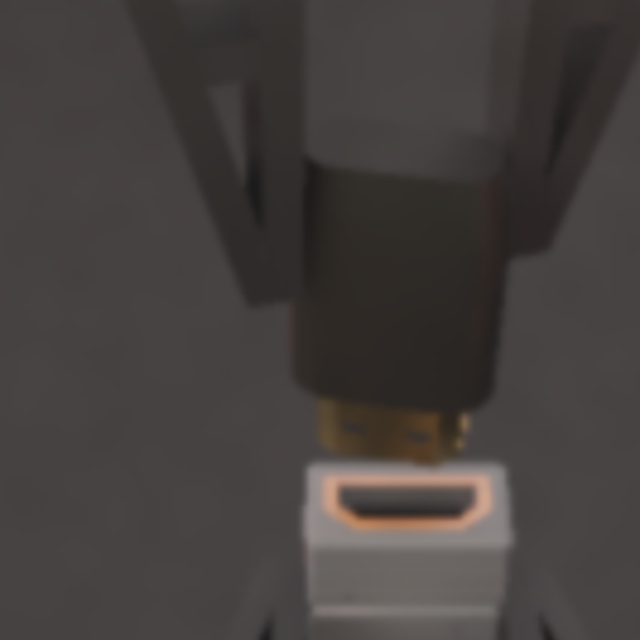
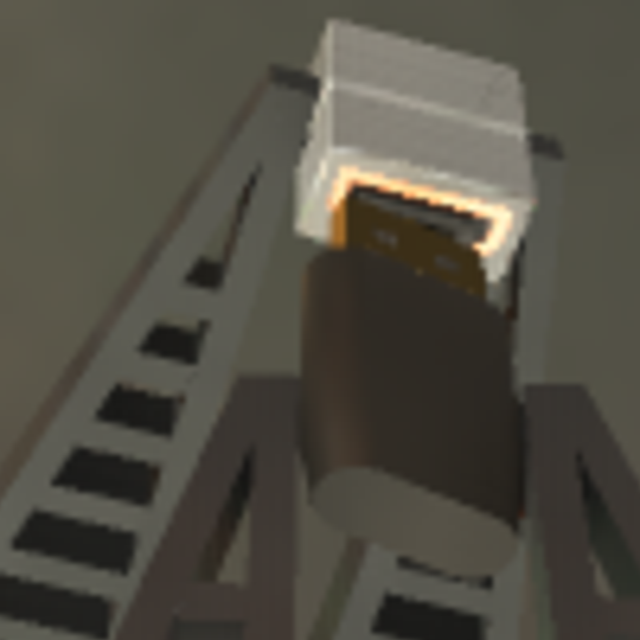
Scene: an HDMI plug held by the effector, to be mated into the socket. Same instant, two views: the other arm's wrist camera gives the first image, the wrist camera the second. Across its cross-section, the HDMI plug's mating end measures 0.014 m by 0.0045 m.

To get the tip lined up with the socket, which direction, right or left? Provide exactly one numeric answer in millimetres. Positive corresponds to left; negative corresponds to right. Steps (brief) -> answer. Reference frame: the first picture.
Tip at (388, 446), socket at (407, 501)
Gap along the axis ≈ 6.1 mm
Pushed straight in, it lands at (386, 488)
Its miss has a component of 22.4 px left
Scale that way ≈ 9.99 px/mm
Offset = 22.4 / 9.99 = 2.2 mm
So: -2.2

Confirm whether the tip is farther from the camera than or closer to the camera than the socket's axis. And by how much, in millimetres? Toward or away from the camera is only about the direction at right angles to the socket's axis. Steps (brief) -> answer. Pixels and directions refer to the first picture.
The first picture: tip at (388, 446), socket at (407, 501)
The second picture: tip at (402, 238), socket at (415, 218)
Let g be the gap along the axis, d the offset away from the first picture's camera, and s the offset to the right in the first picture
s ≈ -2.2 mm
In the first picture it looks 5.2 mm out along the axis: 0.66 g + 0.75 d + 0.01 s = 5.2
In the second picture it looks 1.8 mm out along the axis: 0.6 g - 0.72 d + 0.35 s = 1.8
Solving: g = 6.1 mm, d = 1.6 mm
So: 1.6 mm farther

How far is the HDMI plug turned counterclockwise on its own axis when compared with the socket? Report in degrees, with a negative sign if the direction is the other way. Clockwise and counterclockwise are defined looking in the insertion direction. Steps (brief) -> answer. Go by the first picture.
Across its tip, its midline runs from (317, 436) to (459, 456)
Matched to the socket, that would run from (316, 446) to (459, 446)
So it's rolled about 11° clockwise
So: -11
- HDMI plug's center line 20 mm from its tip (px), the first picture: (396, 291)
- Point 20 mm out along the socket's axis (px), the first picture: (417, 356)
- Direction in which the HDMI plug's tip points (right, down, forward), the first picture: [0.00, 0.70, 0.71]
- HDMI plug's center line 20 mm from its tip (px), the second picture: (409, 387)
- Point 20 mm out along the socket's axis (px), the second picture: (423, 360)
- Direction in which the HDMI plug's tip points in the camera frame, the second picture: [0.06, -0.56, 0.82]
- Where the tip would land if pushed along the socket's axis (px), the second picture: (400, 198)

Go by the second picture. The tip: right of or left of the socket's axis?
Left
